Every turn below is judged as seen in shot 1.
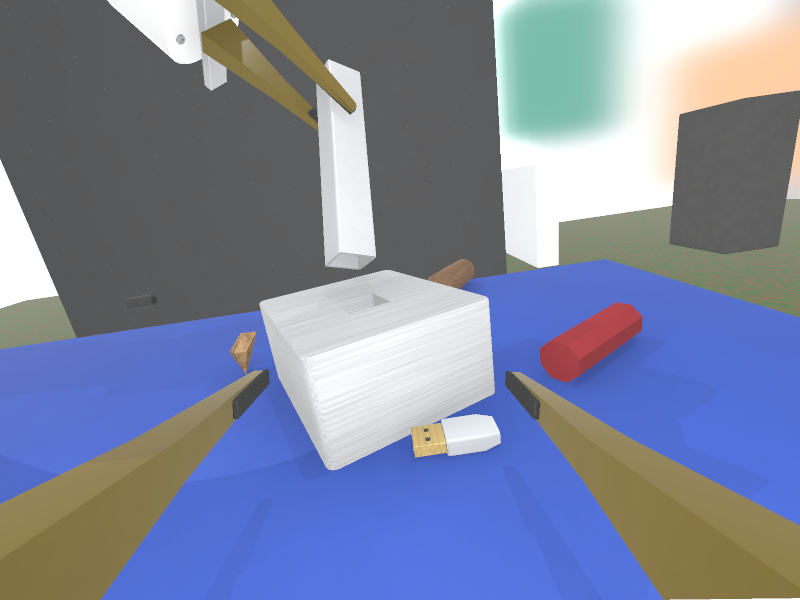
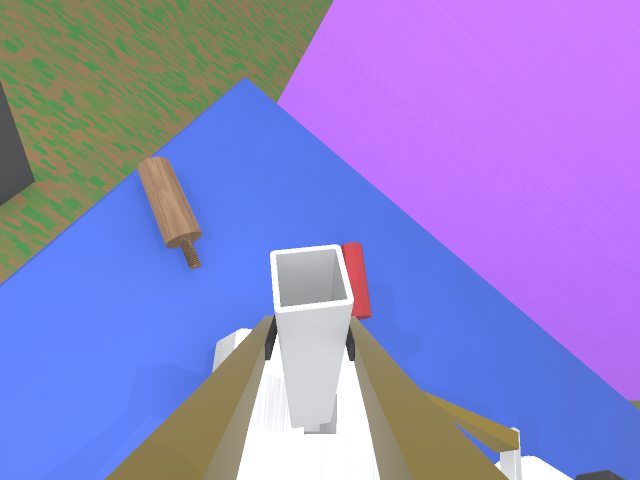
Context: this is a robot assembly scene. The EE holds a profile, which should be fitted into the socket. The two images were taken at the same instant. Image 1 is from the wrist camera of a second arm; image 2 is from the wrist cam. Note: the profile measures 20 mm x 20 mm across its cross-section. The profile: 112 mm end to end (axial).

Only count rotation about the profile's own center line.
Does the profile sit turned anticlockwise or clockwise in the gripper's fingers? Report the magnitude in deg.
8 degrees clockwise
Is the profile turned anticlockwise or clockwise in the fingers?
Clockwise
